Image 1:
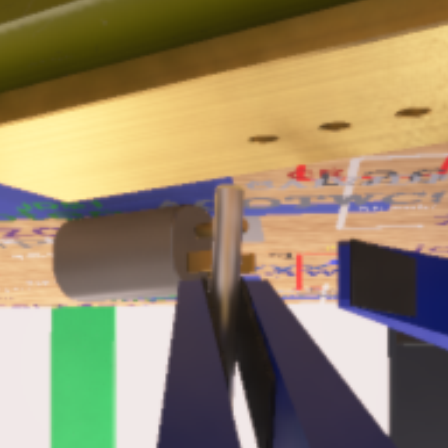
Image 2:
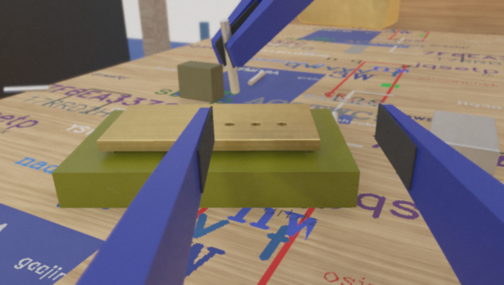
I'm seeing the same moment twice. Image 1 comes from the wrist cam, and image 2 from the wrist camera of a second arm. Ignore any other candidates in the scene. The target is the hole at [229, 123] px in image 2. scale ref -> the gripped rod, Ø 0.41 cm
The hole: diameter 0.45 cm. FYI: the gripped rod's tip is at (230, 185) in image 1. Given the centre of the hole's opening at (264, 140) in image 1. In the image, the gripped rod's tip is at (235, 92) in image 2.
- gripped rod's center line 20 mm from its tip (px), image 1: (223, 328)
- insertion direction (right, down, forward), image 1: [0.00, -1.00, 0.04]
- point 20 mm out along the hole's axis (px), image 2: (228, 79)
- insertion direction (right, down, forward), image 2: [0.01, 0.92, 0.40]
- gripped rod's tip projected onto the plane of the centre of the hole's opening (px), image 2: (236, 113)
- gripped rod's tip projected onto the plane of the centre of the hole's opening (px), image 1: (230, 114)
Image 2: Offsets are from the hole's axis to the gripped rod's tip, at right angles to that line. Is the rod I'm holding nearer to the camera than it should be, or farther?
It's farther than it should be.
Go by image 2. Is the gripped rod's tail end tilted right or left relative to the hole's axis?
left
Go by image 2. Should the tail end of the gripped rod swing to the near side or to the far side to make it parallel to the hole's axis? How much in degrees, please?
far side, 5°
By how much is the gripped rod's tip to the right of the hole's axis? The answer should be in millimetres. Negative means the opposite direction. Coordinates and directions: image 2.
3
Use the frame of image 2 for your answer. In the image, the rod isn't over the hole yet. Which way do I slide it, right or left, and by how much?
Left, 3 mm
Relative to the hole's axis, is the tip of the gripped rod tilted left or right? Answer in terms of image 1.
right
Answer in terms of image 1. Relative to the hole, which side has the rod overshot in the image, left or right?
Left
